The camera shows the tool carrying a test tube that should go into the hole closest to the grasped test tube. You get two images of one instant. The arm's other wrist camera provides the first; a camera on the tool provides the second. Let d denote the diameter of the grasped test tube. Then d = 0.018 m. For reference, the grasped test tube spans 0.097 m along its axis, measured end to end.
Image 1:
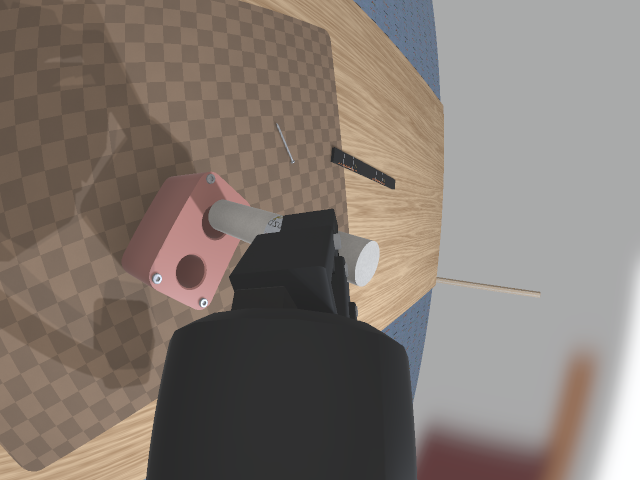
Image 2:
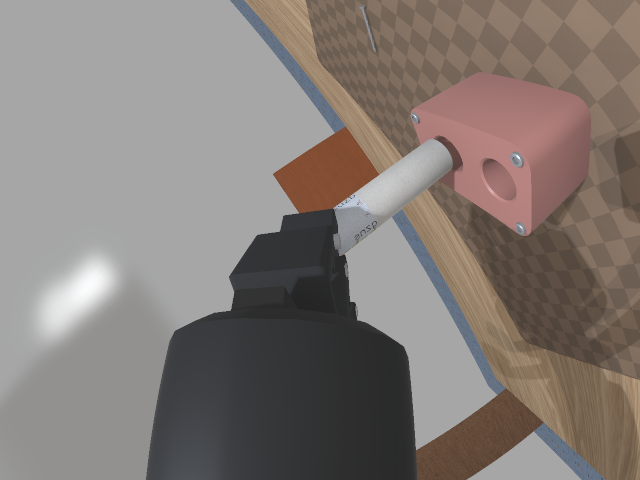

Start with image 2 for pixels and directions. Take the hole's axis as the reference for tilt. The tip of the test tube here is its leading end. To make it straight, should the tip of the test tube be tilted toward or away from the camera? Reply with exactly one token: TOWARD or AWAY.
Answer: TOWARD
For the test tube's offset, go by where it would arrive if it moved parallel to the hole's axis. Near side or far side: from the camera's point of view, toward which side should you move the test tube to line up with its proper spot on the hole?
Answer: Near side
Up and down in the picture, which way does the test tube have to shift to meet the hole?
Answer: Down
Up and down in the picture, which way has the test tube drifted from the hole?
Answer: Up
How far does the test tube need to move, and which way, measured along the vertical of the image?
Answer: 2 mm toward the bottom
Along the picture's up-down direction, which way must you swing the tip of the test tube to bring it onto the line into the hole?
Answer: Downward
